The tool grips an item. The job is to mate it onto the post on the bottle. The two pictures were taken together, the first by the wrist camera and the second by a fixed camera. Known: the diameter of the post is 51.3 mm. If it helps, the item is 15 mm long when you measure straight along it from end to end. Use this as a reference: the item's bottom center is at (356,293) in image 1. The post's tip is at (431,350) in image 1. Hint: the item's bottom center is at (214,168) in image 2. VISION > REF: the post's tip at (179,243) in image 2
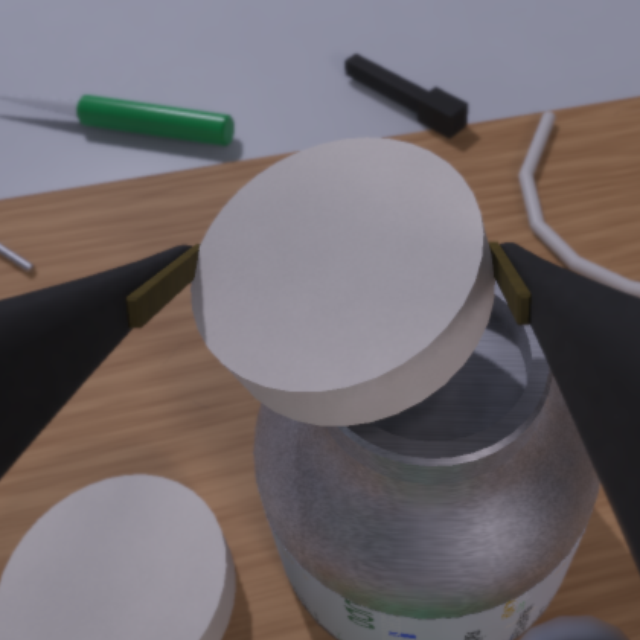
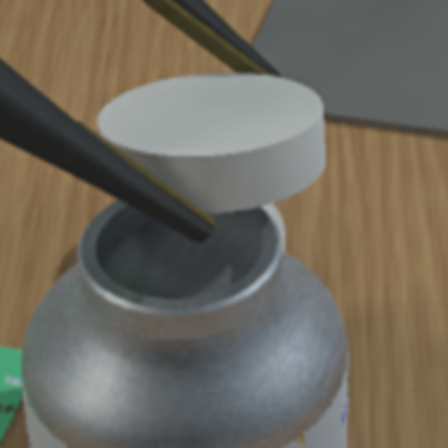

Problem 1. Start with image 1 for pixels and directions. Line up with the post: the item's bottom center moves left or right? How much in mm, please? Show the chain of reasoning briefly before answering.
Bottom at (356,293), post at (431,350)
Gap along the axis ≈ 13.2 mm
Pushed straight on, it lands at (359,332)
Its miss has a component of 72.0 px left
Scale that way ≈ 4.71 px/mm
Offset = 72.0 / 4.71 = 15.3 mm
Final answer: Right, 15.3 mm
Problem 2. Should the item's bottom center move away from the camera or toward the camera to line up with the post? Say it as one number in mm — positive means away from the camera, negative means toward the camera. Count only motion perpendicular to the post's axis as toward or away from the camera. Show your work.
Image 1: bottom at (356,293), post at (431,350)
Image 2: bottom at (214,168), post at (179,243)
Let g be the gap along the axis, d the offset away from image 1's camera, and s the offset to the right in image 1
s ≈ -15.3 mm
In image 1 it looks 10.6 mm out along the axis: 0.56 g + 0.82 d + 0.07 s = 10.6
In image 2 it looks 18.4 mm out along the axis: 0.77 g - 0.2 d - 0.61 s = 18.4
Solving: g = 13.1 mm, d = 5.3 mm
Final answer: -5.3
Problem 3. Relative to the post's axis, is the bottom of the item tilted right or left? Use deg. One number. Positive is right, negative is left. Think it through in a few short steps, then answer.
Bottom at (356,293)
10 mm back along its center line: (341,266)
If it were straight, that would be at (353,261)
The difference has a component of 12.3 px left
At about 5.24 px/mm, that's 12.3 / 5.24 = 2.3 mm
Its upper end leans asin(2.3 / 10) = 13° that way, so its bottom points right
Final answer: +13
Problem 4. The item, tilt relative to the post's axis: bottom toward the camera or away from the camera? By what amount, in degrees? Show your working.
Bottom at (356,293)
10 mm back along its center line: (341,266)
If it were straight, that would be at (353,261)
The difference has a component of 4.0 px toward the camera
At about 3.97 px/mm, that's 4.0 / 3.97 = 1.0 mm
Its upper end leans asin(1.0 / 10) = 6° that way, so its bottom points away from the camera
Final answer: Away, 6°
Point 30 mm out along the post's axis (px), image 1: (435,256)
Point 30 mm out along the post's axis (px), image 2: (174,148)
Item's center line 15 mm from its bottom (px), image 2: (210,113)
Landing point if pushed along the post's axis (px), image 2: (216,209)
